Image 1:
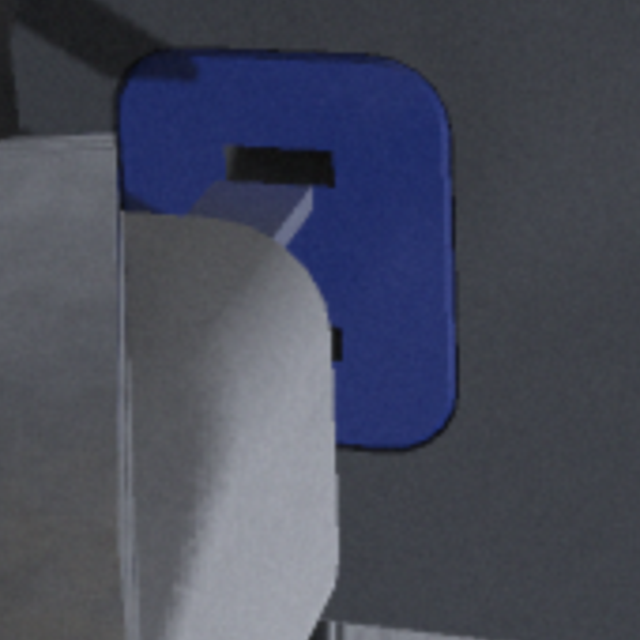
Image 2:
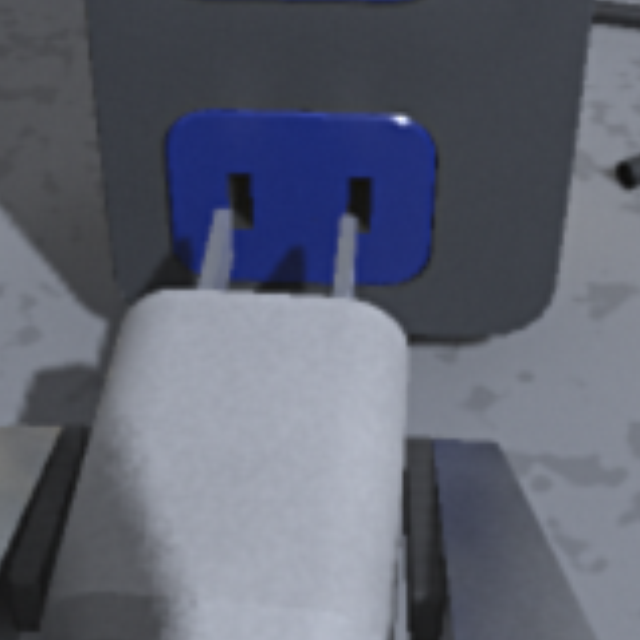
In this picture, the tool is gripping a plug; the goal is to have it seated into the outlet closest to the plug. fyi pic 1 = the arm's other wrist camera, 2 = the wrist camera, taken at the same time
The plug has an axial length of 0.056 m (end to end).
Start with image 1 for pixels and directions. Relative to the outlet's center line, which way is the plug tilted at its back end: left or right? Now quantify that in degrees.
1° left

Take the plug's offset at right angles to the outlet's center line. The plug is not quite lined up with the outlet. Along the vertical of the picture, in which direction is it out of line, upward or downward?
Upward

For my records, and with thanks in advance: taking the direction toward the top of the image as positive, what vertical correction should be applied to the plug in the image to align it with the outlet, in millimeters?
-1.0 mm
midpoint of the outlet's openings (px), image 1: [284, 254]
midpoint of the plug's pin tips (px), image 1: [269, 285]
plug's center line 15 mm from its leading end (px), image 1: [196, 387]
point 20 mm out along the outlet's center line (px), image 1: [194, 393]
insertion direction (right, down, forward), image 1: [0.30, -0.36, 0.88]
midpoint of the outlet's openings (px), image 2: [299, 203]
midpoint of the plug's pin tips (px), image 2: [286, 235]
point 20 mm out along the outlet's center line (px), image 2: [286, 327]
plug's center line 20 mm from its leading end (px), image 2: [264, 370]
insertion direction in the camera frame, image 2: [0.06, -0.61, 0.79]
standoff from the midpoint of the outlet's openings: 6.9 mm
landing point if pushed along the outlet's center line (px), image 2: [291, 195]
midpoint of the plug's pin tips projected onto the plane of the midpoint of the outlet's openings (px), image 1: [297, 242]
